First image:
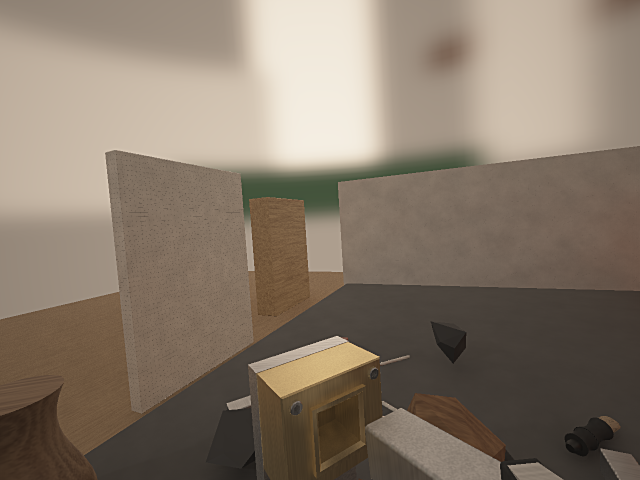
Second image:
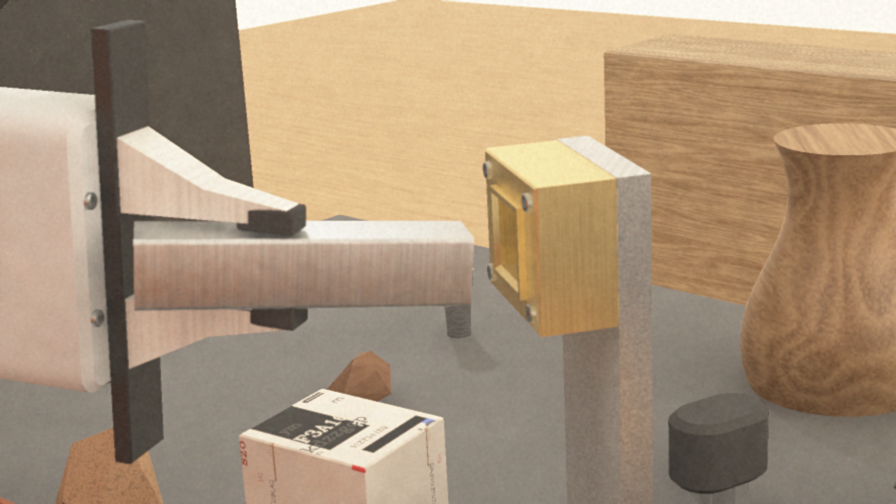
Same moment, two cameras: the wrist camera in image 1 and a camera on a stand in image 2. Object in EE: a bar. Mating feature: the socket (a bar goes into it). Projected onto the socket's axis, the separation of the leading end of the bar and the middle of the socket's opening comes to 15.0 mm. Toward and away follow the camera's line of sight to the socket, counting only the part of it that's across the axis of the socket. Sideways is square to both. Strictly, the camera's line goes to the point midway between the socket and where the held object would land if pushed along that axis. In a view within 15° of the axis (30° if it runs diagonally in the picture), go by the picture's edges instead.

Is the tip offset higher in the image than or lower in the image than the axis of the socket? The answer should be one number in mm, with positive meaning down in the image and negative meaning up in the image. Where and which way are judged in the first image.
-7.2
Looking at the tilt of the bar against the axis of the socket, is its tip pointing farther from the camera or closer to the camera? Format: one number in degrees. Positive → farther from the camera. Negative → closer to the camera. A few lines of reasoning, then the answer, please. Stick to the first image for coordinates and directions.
If it were straight, the bar would be seen about 55° from end-on
It's seen about 49° from end-on
Its tail end leans 55 - 49 = 6° closer to the camera, so its tip points farther from the camera
=> 6
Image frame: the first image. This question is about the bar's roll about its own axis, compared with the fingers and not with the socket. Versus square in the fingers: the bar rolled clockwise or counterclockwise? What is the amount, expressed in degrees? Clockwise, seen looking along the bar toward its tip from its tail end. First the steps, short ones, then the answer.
Across its tip, its midline runs from (367, 453) to (405, 431)
Square in the fingers, that would run from (367, 453) to (405, 431)
So it's rolled about 0°
=> 0°
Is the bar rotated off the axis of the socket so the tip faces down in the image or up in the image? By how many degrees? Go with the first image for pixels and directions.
2° down
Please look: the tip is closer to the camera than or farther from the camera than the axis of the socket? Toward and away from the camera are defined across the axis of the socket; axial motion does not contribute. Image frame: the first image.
Farther
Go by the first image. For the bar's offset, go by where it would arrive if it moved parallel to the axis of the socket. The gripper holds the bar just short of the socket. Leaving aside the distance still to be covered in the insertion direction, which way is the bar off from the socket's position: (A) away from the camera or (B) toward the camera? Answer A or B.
A
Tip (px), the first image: (387, 442)
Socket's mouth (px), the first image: (342, 429)
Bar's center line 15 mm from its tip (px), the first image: (417, 463)
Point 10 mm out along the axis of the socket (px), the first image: (358, 443)
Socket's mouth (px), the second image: (504, 241)
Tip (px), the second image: (464, 262)
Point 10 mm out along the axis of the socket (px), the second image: (471, 245)
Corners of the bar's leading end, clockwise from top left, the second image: (459, 219), (474, 238), (470, 307), (455, 285)
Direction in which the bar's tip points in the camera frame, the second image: [0.98, -0.01, 0.20]
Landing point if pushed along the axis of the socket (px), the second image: (515, 256)
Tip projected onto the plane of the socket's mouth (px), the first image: (362, 422)
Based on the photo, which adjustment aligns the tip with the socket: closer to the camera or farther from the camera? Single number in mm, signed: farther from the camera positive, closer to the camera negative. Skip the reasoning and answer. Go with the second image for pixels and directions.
9.7
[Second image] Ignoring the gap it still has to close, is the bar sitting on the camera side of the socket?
Yes
